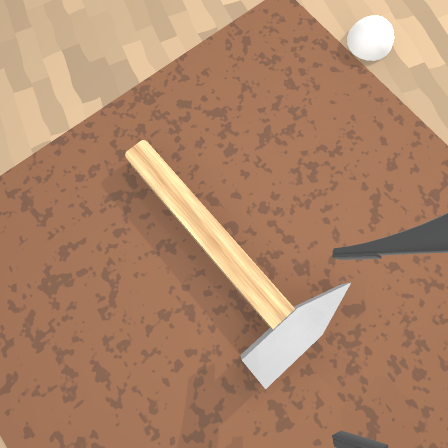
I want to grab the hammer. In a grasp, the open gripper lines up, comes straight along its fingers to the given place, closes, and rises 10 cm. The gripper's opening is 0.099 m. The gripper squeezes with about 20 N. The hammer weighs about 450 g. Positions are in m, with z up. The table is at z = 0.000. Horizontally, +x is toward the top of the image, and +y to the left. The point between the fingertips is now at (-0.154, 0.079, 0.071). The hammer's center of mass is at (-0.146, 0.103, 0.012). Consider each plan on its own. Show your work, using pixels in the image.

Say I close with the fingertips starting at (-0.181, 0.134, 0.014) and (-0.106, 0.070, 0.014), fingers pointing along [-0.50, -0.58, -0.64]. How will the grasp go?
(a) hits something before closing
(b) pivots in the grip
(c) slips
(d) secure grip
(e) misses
Open fingertips: (241, 371) and (320, 270)
Their height above the table: 0.014 m
Way in: clear.
The fingers overlap it by 0.016 m from their tips.
Width at the pads: 0.061 m
Once gripped, the pads press on it about 10° from head-on.
Weight: about 450 g
Center of mass: (280, 322)
The pads can hold that.
Answer: d

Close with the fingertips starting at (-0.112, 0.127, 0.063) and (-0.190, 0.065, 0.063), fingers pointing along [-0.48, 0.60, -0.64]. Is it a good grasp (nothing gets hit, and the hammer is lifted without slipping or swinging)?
Open fingertips: (253, 272) and (359, 402)
Their height above the table: 0.063 m
Way in: clear.
Between the pads: nothing. They close 0.043 m to the side of it.
Answer: No.

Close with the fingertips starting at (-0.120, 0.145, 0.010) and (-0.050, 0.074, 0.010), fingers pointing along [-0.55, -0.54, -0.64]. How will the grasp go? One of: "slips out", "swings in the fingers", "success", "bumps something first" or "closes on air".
Open fingertips: (227, 288) and (309, 205)
Their height above the table: 0.010 m
Way in: clear.
The fingers overlap it by 0.022 m from their tips.
Width at the pads: 0.035 m
Once gripped, the pads press on it about 30° from head-on.
Weight: about 450 g
Center of mass: (280, 322)
That's more twist than the pads can resist.
Answer: swings in the fingers
